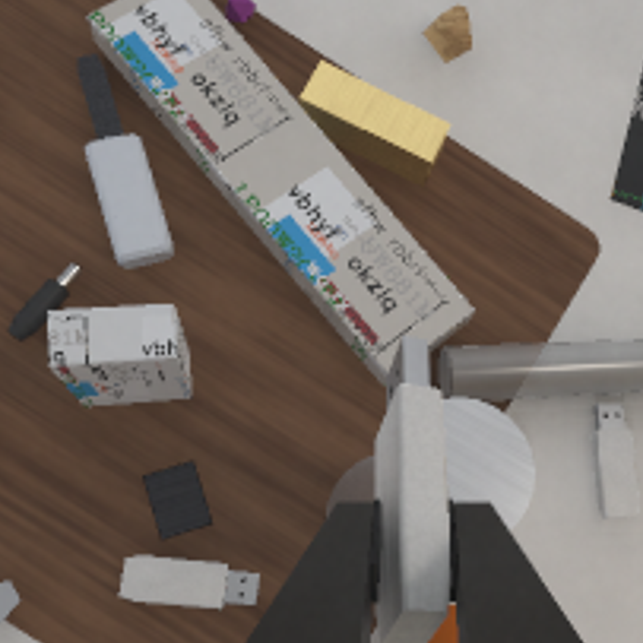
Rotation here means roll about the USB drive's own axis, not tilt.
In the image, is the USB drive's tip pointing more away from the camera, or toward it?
Away
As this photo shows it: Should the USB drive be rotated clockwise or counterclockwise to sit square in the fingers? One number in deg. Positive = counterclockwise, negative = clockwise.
15
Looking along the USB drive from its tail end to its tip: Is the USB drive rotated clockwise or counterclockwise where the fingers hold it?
Clockwise
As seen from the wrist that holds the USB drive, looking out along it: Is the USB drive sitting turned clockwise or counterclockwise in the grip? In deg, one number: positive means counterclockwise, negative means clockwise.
-15
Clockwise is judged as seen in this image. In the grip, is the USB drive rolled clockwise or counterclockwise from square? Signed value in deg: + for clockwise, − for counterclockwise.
15
